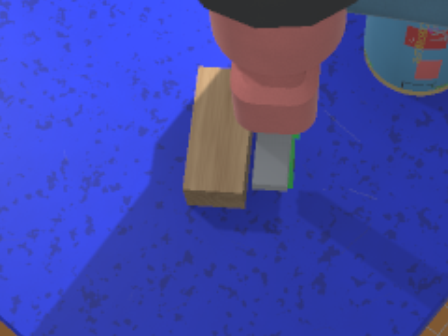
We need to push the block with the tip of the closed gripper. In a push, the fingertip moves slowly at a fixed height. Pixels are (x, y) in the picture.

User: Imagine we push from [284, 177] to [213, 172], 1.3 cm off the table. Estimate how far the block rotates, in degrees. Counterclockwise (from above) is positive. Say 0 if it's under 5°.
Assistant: -28
